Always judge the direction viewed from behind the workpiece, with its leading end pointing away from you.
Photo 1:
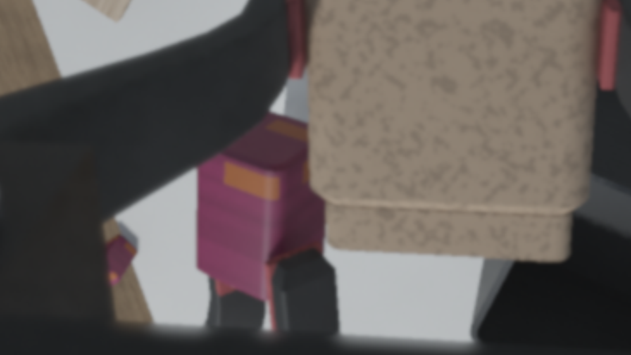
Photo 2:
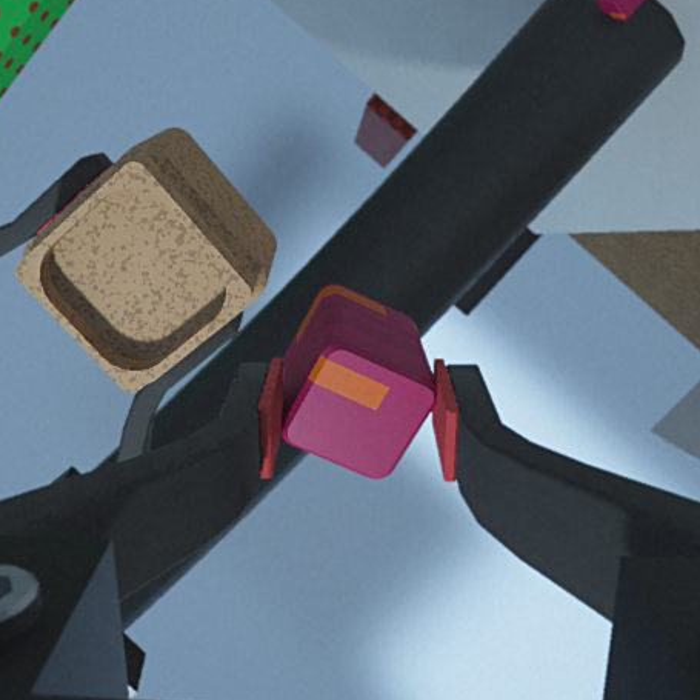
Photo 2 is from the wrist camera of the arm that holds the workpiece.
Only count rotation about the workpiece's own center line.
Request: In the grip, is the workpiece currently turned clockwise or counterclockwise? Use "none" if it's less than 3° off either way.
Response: clockwise
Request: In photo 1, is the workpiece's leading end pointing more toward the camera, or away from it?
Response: toward
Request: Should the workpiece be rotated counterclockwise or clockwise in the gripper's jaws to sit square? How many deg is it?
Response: 28° counterclockwise
